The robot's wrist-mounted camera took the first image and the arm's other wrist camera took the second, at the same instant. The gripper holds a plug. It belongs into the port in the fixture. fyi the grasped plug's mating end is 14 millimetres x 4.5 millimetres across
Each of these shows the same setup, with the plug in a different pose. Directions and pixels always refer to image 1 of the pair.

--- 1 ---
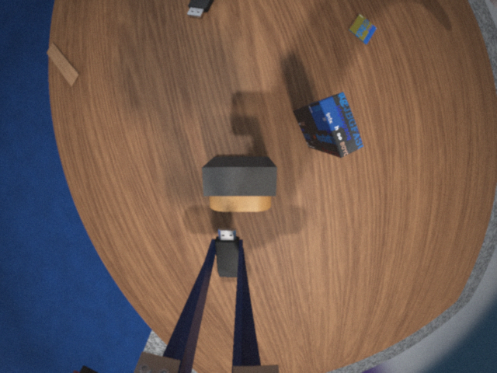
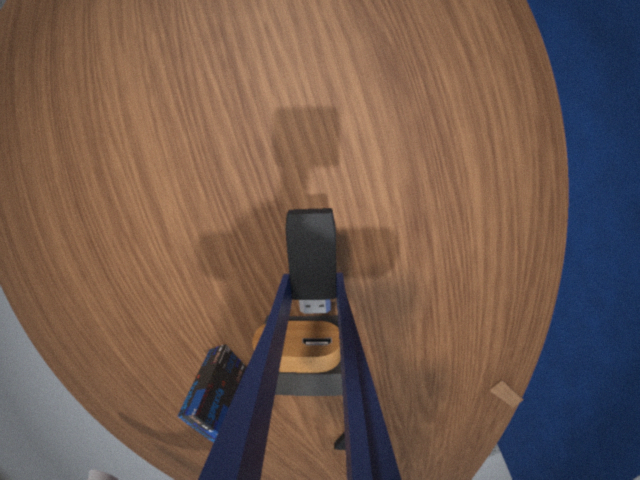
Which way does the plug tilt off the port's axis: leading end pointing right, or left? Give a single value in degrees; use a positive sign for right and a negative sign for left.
0

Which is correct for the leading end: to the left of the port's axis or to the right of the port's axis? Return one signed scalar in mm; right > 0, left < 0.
0
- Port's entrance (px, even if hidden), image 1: (226, 205)
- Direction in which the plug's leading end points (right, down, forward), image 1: [0.00, -0.97, -0.25]

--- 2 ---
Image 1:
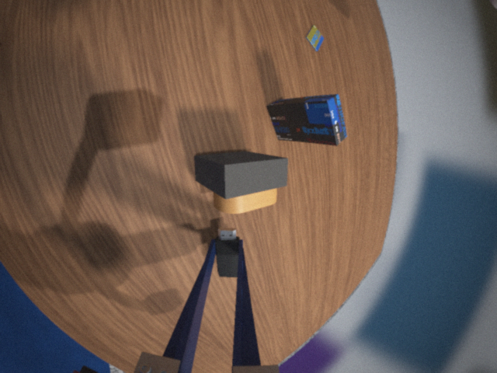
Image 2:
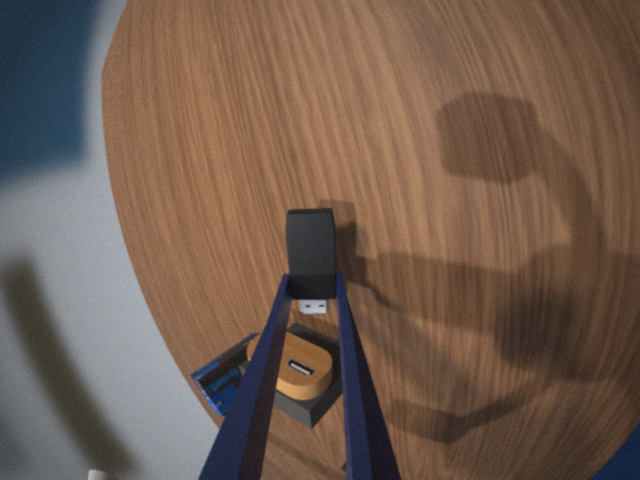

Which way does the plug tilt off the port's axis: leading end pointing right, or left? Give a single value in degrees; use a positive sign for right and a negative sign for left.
0

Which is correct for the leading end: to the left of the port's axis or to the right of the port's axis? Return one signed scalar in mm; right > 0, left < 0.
-7
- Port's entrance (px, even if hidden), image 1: (235, 206)
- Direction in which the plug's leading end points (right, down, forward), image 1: [0.00, -0.97, -0.25]

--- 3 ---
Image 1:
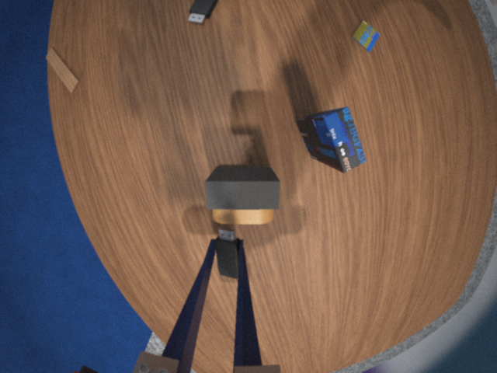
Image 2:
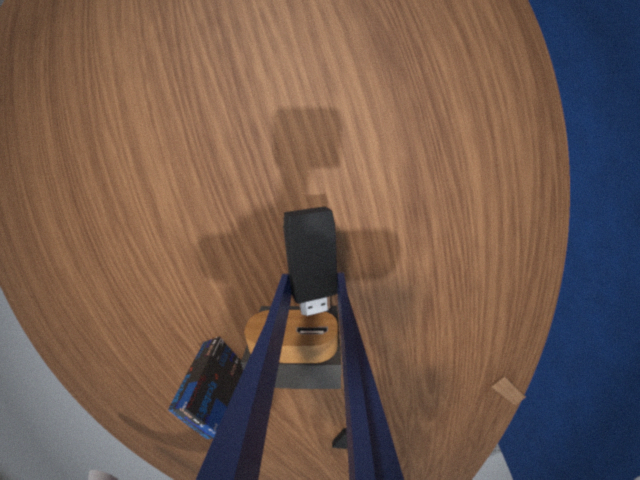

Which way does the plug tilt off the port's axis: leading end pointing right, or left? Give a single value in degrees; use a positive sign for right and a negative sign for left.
-1

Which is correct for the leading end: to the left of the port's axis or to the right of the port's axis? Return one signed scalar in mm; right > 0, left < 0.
-2
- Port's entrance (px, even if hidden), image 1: (228, 217)
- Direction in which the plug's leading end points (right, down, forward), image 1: [-0.02, -0.97, -0.25]

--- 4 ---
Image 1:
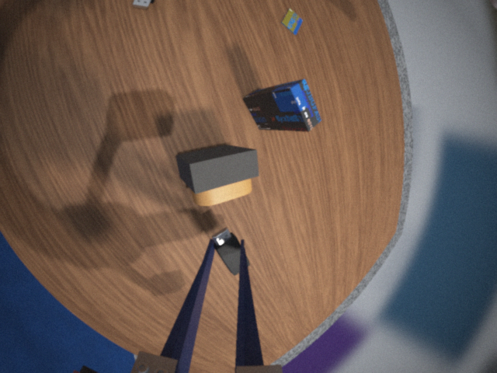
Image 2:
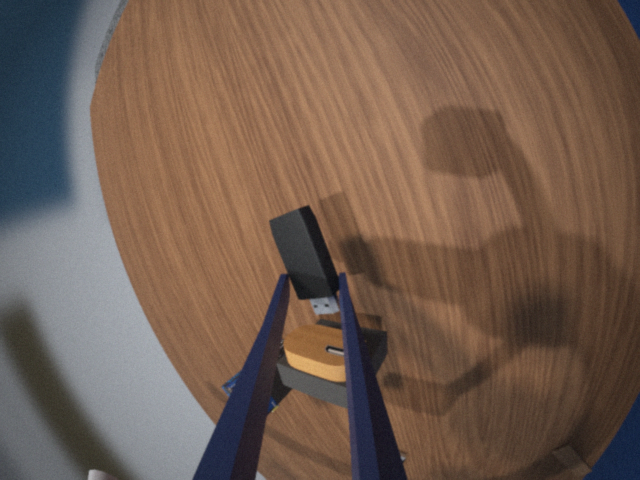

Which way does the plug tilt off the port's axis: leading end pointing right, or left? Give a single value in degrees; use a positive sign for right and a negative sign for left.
-14

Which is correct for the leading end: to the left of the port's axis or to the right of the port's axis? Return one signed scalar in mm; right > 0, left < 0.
1
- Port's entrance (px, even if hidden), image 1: (211, 199)
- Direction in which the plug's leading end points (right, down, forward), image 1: [-0.32, -0.84, -0.44]
